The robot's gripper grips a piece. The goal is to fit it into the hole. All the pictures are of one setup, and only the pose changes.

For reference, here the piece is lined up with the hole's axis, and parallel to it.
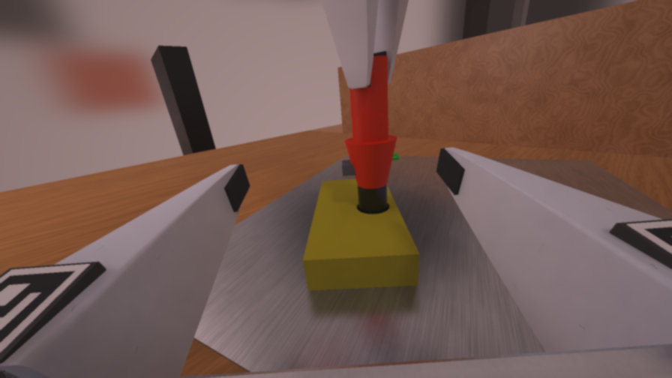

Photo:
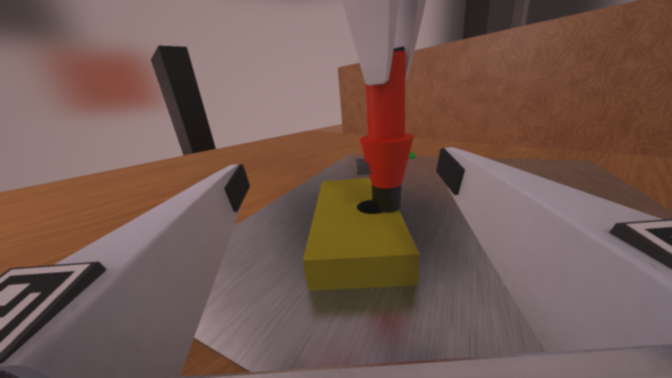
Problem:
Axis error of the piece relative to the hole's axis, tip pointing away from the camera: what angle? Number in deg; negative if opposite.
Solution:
0
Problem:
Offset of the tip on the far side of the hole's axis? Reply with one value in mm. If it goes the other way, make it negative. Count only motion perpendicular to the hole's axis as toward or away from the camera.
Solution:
-1.9

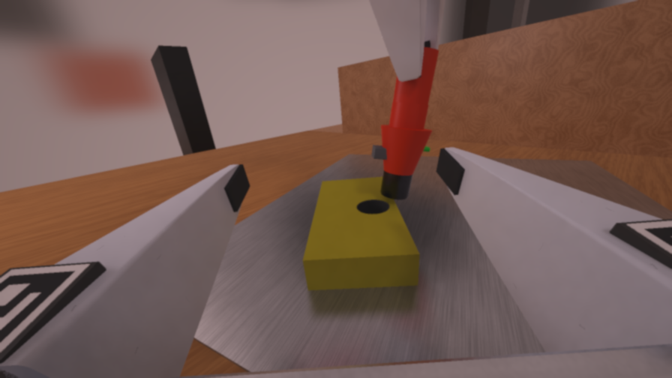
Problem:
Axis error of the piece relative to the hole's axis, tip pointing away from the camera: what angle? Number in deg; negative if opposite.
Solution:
-4
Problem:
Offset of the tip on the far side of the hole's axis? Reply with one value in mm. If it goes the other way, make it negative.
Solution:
10.2
